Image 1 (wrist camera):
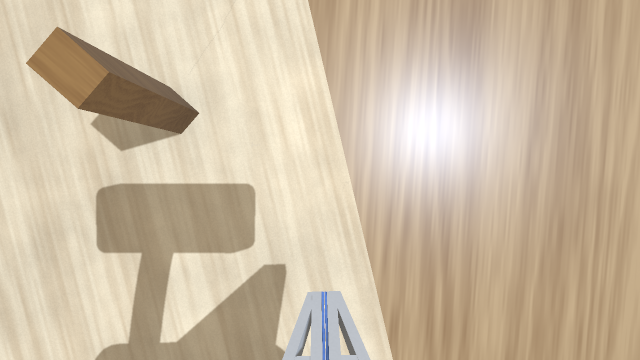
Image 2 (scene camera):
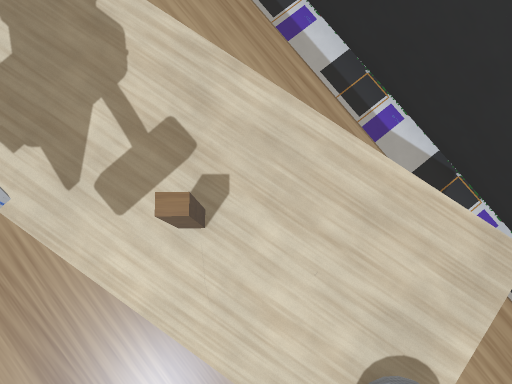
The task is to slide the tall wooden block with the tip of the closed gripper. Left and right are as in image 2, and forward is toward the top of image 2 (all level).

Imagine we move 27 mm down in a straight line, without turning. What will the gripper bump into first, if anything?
Nothing
